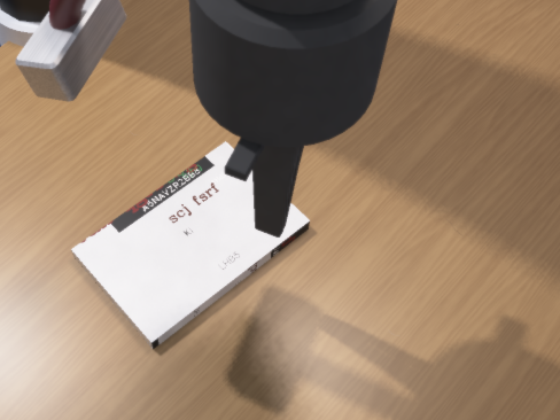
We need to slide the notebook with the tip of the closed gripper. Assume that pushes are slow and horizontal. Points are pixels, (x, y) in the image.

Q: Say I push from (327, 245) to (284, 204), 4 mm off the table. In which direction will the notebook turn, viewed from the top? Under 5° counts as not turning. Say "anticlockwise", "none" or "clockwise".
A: anticlockwise
